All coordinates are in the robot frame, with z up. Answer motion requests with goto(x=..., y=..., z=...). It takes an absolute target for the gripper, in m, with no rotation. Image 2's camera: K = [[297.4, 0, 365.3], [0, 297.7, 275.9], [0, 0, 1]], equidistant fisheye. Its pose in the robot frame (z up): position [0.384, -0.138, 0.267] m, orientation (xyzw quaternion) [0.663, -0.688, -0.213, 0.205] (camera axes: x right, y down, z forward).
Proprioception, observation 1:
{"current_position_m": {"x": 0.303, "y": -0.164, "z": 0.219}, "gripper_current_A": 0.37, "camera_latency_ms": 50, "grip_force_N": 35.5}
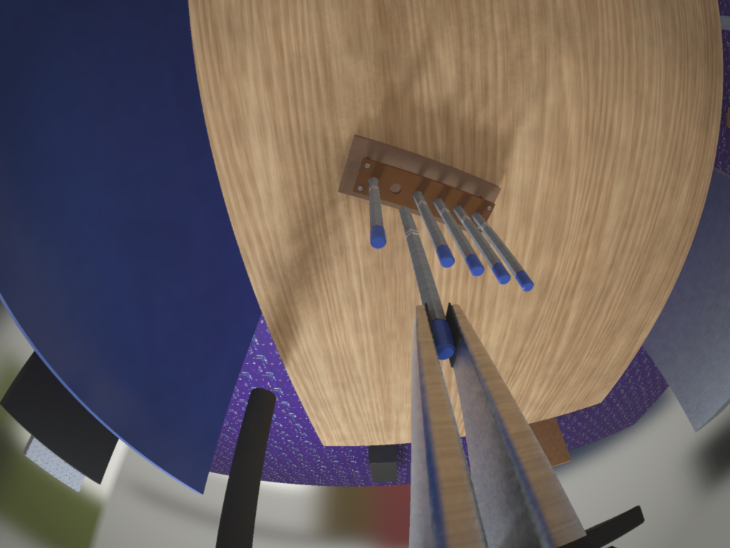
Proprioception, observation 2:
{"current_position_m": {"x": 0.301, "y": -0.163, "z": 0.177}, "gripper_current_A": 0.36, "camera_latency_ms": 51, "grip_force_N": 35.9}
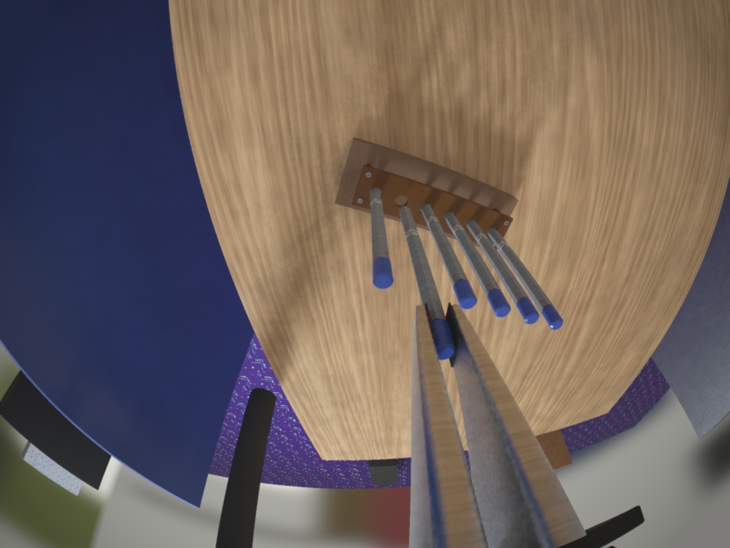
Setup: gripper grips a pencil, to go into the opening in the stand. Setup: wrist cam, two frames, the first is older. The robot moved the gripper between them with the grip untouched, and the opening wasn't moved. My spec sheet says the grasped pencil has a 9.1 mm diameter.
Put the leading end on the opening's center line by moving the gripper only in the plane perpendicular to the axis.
goto(x=0.301, y=-0.163, z=0.177)
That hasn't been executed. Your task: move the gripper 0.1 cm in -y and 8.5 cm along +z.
goto(x=0.301, y=-0.164, z=0.262)
